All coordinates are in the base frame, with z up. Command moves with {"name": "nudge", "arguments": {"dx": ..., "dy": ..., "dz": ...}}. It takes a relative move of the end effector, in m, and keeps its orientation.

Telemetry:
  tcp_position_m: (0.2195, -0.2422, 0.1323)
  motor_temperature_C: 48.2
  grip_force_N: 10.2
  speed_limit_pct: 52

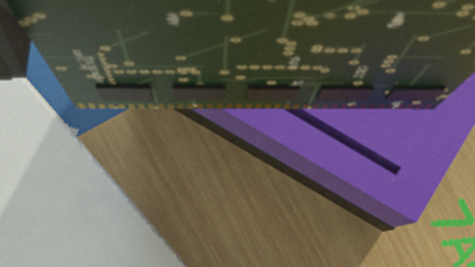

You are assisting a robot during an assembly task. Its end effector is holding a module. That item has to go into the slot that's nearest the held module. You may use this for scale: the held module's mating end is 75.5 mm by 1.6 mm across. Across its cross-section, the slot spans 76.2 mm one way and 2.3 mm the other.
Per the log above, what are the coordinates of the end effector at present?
(0.2195, -0.2422, 0.1323)
